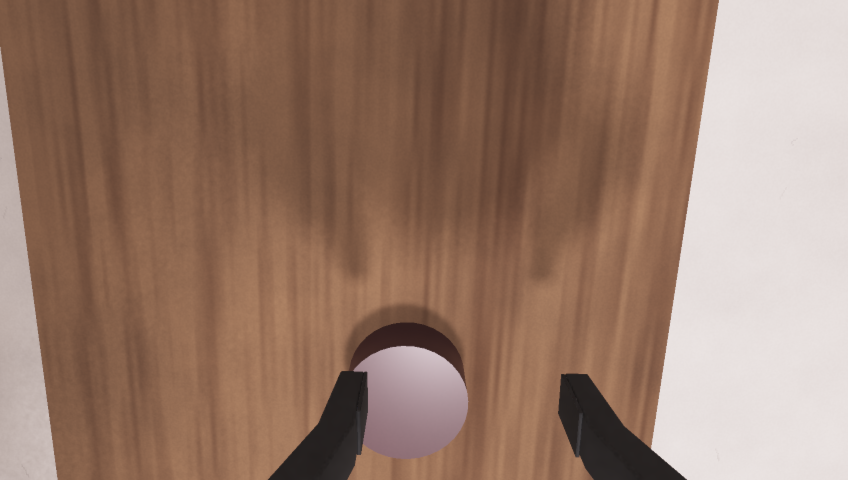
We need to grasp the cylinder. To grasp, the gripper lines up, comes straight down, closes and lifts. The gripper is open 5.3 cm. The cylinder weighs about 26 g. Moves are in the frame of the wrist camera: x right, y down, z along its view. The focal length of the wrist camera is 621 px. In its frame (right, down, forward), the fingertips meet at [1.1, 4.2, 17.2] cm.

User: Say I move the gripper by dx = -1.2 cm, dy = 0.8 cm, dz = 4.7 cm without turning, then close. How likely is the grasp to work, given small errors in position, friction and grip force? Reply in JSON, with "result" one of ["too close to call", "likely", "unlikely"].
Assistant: {"result": "too close to call"}
